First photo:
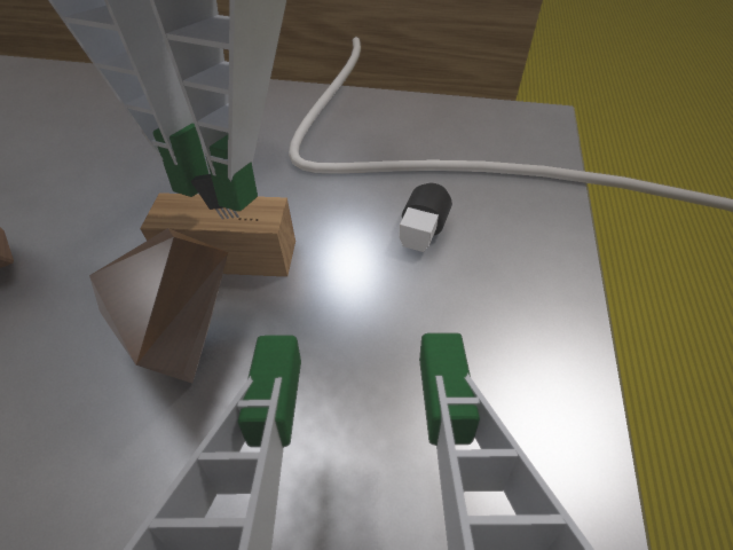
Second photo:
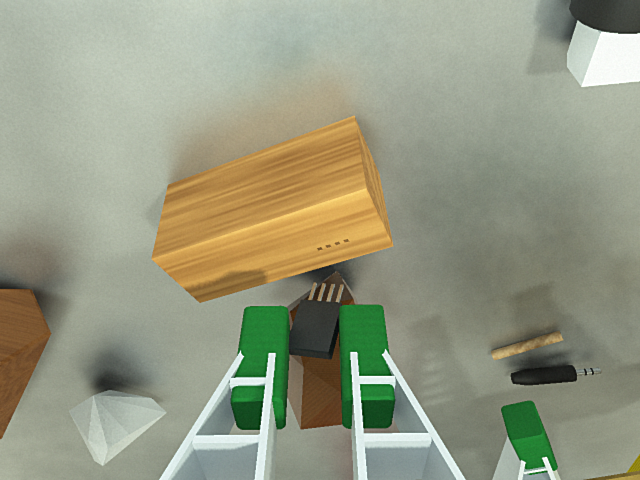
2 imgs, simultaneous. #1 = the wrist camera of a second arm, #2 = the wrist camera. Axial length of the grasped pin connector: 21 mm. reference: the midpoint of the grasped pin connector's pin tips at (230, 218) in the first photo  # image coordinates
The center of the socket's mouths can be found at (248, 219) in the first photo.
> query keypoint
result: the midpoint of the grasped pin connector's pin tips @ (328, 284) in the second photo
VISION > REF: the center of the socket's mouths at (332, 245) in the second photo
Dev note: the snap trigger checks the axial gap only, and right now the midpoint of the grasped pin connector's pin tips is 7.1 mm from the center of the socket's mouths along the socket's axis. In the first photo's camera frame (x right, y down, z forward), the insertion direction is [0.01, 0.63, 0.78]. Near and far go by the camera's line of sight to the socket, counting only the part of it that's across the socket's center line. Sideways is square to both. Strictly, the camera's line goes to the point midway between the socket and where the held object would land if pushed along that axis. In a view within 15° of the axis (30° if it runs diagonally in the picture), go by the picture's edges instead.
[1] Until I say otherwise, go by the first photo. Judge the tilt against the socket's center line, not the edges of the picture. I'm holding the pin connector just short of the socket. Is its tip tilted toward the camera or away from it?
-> Toward the camera.
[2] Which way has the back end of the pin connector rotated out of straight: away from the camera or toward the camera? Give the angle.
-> Away from the camera, 11.8°
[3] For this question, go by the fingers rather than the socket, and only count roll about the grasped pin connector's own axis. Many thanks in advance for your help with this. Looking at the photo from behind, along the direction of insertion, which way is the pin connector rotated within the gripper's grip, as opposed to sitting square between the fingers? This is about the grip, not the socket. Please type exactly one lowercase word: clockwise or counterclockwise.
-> counterclockwise
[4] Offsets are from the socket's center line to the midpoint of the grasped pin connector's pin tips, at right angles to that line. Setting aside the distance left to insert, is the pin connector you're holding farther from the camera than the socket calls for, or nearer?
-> Nearer
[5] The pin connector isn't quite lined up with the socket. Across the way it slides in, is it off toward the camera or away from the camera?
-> toward
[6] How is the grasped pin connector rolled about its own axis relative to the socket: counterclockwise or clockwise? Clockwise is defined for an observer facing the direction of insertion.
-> Clockwise
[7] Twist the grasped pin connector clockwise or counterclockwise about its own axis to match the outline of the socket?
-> Counterclockwise
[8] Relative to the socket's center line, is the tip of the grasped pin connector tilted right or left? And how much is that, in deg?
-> Right, 12.8°
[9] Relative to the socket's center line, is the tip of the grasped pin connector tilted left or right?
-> Right
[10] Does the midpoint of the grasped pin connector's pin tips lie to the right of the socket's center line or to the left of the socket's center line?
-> Left
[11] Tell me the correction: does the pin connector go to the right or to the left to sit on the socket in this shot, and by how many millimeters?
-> To the right, 6.8 millimeters
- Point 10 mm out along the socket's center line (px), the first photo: (243, 202)
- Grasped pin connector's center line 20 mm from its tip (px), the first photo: (205, 178)
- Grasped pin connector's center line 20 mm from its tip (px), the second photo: (309, 350)
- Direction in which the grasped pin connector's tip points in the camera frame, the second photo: [0.25, -0.75, 0.61]
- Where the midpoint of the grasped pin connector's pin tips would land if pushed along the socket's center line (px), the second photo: (327, 263)
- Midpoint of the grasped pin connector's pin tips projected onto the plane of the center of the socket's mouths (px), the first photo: (234, 229)
